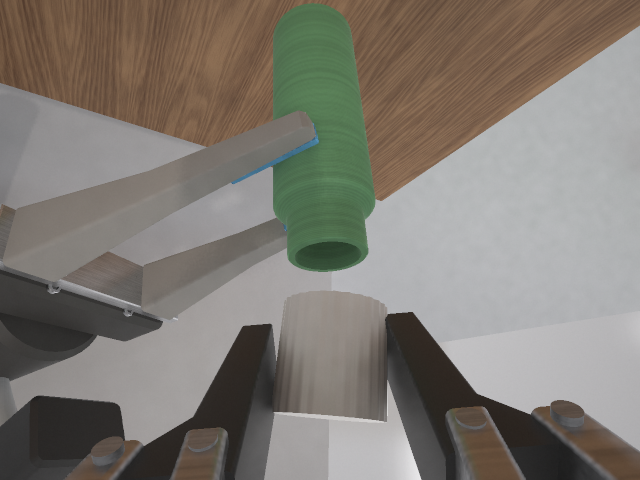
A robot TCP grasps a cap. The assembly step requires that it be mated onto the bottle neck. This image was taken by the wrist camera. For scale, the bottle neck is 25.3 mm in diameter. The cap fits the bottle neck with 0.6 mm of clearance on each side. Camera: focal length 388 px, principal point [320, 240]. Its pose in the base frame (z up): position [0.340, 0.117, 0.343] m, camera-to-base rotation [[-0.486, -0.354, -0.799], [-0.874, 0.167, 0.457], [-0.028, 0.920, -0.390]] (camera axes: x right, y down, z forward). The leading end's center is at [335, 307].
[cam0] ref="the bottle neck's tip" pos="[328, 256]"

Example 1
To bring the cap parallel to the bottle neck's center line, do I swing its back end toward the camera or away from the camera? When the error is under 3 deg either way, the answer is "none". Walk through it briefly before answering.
If it were straight, the cap would be seen about 73° from end-on
It's seen about 73° from end-on
Its back end leans 73 - 73 = 0°
Final answer: none
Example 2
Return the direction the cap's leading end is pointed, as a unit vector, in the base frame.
[-0.08, -0.02, -1.00]
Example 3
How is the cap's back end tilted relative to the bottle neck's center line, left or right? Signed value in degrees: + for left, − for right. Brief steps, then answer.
Leading end at [335, 307]
20 mm back along its center line: [330, 378]
If it were straight, that would be at [340, 378]
The difference has a component of 9.9 px left
At about 3.67 px/mm, that's 9.9 / 3.67 = 2.7 mm
Its back end leans asin(2.7 / 20) = 8° that way, so its leading end points right
Final answer: +8
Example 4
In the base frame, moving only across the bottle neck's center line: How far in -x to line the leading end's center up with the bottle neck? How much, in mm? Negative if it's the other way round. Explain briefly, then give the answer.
Move right ≈ -1.0 mm, along [-0.44, -0.89, -0.09]
Move away from the camera ≈ -1.7 mm, along [-0.90, 0.44, 0.07]
x: -1.0 × -0.44 + -1.7 × -0.9 = 2.0 mm
Final answer: -2.0
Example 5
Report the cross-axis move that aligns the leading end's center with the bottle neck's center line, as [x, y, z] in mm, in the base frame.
[2.0, 0.2, 0.0]
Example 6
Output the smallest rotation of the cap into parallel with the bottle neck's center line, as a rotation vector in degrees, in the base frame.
[7, -3, -1]
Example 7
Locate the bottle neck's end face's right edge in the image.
[366, 253]
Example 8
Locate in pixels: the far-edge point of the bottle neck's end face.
[329, 271]
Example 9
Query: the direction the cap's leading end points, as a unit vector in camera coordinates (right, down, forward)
[0.08, -0.89, 0.44]
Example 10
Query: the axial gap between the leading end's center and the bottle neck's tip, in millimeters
15.9 mm
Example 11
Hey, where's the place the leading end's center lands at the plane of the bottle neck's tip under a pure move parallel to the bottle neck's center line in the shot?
[331, 258]
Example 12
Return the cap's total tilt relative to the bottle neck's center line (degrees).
8 deg
